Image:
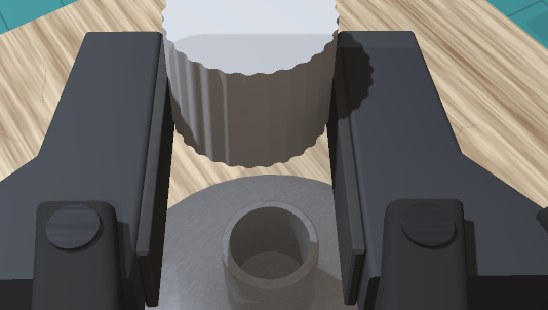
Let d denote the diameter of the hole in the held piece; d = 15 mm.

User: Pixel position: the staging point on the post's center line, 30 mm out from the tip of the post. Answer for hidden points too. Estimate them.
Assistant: (266, 115)
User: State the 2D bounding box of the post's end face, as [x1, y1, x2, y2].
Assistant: [220, 199, 318, 288]
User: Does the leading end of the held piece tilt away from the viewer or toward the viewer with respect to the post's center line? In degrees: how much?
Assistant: 5° toward
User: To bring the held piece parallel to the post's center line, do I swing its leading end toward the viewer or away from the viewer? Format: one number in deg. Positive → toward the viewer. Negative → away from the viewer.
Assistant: -5
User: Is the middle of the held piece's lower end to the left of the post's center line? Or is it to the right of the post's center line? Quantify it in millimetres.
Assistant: 1.7 mm left
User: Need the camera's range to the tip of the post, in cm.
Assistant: 11.4 cm
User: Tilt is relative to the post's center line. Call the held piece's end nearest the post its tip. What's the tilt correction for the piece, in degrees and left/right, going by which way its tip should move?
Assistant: 2° right
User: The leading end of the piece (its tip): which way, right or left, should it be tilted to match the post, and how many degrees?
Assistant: Right, 2°
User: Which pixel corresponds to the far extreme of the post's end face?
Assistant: (267, 199)
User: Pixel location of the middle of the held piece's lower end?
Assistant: (250, 106)
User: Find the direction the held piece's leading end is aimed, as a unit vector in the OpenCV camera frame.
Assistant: [-0.01, 0.72, 0.70]
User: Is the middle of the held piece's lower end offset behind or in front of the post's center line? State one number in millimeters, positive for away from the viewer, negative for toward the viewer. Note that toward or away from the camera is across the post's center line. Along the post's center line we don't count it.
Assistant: 2.2
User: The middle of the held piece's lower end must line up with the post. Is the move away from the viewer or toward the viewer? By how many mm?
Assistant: 2.2 mm toward
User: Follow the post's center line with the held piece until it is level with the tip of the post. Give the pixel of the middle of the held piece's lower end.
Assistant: (257, 228)
